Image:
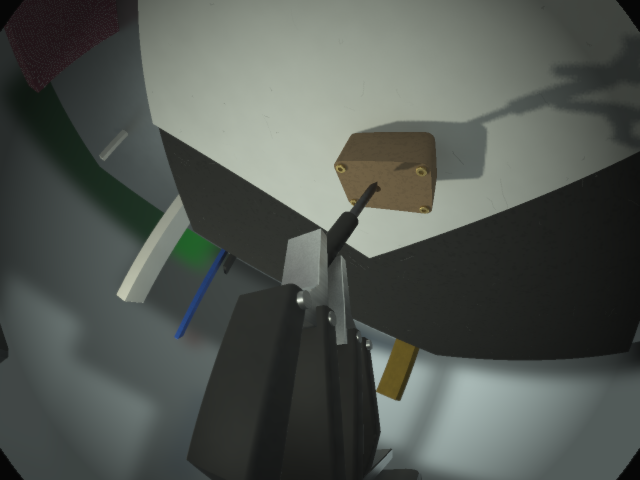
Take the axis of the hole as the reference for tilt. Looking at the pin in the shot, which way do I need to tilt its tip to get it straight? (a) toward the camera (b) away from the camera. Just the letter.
a
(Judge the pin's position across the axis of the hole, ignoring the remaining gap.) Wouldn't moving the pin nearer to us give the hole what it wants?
No
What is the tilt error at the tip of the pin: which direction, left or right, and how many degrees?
Right, 9°
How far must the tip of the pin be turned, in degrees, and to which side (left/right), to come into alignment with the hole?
9 degrees, left
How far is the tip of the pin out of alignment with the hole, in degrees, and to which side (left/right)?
9 degrees, right
